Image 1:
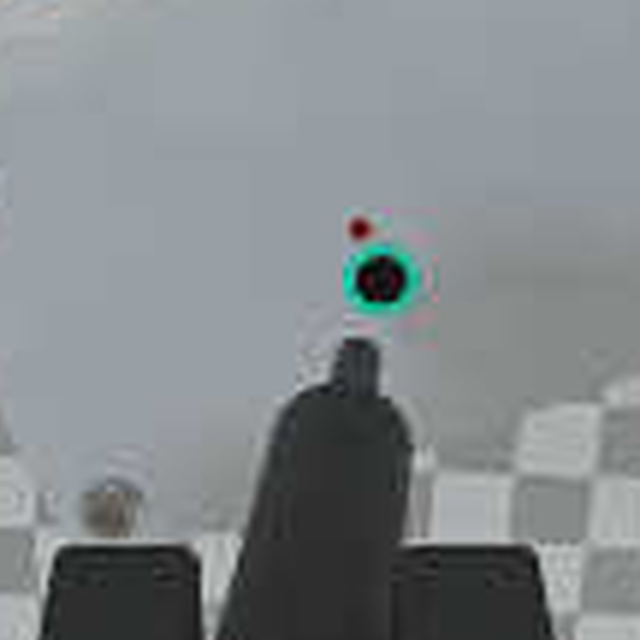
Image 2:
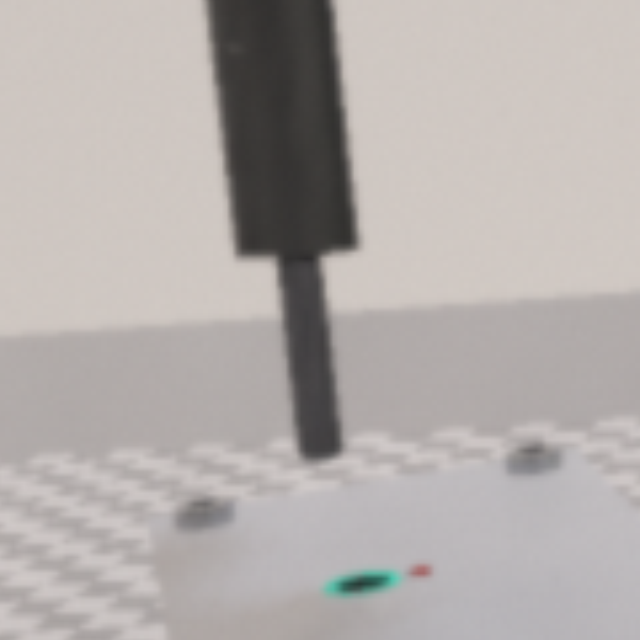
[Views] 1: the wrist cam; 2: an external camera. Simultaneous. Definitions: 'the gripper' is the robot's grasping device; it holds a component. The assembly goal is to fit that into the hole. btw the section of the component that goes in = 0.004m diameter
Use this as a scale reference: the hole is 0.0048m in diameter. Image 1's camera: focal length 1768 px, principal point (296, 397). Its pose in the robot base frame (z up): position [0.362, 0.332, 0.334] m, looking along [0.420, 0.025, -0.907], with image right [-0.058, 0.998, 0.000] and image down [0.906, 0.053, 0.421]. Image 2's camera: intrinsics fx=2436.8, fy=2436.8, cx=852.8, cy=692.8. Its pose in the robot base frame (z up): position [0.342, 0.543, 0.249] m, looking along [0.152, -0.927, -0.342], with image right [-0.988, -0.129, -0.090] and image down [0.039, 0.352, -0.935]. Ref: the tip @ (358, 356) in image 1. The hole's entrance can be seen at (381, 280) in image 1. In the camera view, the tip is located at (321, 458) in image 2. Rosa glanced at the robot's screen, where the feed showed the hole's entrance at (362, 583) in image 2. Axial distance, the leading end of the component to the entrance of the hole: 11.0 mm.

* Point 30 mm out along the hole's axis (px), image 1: (399, 428)
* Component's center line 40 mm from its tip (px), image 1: (314, 596)
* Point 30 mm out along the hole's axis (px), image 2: (306, 248)
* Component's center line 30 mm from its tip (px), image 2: (282, 111)
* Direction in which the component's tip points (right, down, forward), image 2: [0.06, 0.97, 0.25]
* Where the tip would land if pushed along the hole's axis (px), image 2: (341, 577)
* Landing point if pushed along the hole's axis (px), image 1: (354, 307)

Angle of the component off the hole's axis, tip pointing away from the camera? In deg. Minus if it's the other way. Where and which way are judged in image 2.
-5.1

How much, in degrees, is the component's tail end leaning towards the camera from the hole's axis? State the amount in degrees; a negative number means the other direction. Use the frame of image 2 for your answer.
-5.1

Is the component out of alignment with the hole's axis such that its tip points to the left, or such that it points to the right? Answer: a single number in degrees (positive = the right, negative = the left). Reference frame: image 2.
-3.1

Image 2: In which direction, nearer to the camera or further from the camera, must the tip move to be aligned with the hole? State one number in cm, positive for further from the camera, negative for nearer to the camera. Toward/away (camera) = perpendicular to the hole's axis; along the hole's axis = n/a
-0.30

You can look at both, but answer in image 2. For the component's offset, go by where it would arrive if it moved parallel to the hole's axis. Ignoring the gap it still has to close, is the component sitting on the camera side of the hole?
No

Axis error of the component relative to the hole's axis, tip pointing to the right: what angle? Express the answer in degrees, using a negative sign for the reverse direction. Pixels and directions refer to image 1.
5.6

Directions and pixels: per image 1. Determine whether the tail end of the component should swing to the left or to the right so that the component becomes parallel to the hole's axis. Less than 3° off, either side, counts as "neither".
Right

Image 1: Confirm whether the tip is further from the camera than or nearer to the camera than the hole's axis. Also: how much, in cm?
Further, 0.23 cm

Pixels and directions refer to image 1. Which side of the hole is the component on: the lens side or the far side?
the far side
